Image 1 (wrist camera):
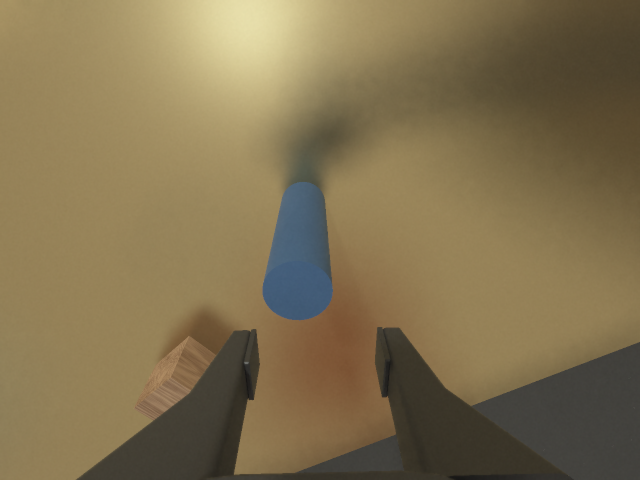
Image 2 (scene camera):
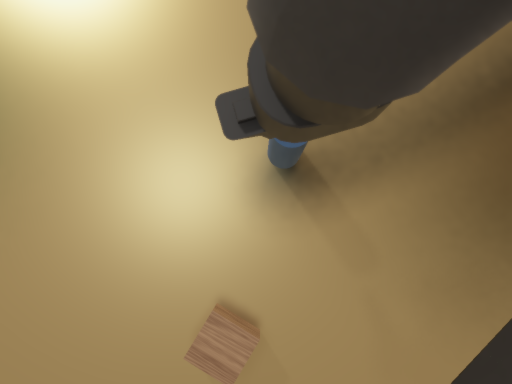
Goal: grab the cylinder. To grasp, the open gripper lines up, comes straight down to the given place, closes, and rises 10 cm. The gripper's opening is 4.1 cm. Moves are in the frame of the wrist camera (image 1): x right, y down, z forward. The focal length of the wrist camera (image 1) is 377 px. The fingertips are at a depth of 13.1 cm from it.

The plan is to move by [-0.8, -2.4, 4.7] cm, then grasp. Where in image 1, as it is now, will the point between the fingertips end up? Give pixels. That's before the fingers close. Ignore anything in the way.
[301, 266]

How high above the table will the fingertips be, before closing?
8.7 cm

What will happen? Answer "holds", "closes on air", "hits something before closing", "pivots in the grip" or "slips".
holds

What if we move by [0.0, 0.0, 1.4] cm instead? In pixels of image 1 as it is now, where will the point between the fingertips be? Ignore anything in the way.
[317, 335]

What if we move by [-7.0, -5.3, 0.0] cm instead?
[117, 193]
